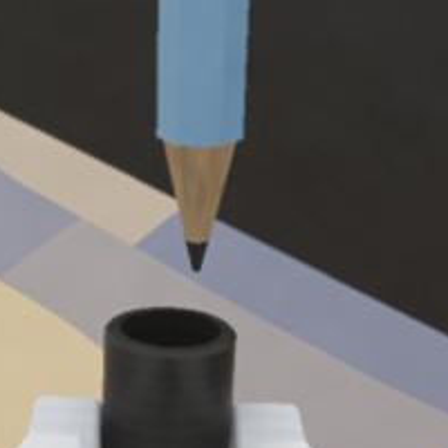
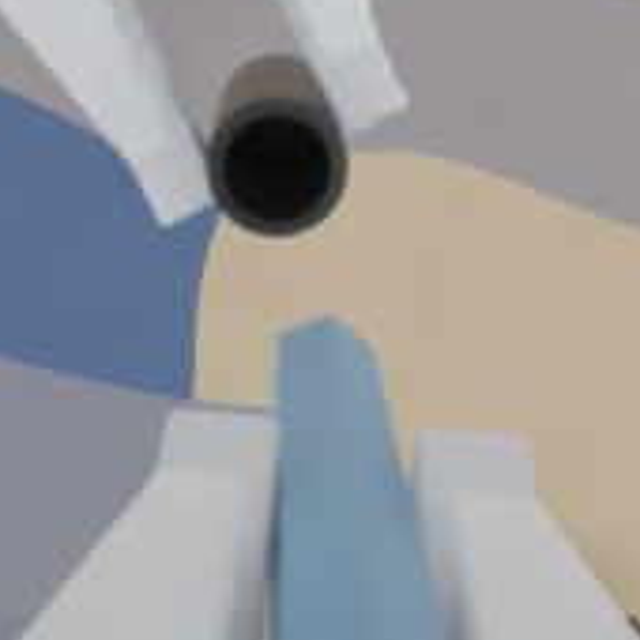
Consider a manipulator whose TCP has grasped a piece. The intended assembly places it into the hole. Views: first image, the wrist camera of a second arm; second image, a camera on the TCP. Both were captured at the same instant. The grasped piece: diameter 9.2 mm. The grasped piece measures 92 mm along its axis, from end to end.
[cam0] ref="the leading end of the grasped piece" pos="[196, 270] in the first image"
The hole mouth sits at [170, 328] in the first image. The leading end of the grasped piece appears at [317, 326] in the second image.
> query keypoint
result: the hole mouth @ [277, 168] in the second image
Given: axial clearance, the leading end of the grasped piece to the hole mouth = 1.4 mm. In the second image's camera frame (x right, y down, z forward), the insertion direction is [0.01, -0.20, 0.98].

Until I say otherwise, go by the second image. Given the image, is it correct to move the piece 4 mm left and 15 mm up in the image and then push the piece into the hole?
No. Tilt the piece's back end 4° down in the image, pivoting on its leading end. Then make that move, and push it straight in.
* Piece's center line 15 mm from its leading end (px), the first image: [199, 141]
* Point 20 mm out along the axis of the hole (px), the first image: [179, 128]
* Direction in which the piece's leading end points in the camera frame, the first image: [0.00, 0.94, 0.33]
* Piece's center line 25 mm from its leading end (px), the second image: [325, 396]
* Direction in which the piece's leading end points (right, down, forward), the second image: [0.01, -0.13, 0.99]
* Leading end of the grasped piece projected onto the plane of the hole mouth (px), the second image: [317, 322]
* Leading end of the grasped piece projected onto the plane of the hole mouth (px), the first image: [195, 282]

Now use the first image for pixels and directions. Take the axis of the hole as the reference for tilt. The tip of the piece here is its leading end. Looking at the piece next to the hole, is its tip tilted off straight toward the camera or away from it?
Its tip is tilted off away from the camera.
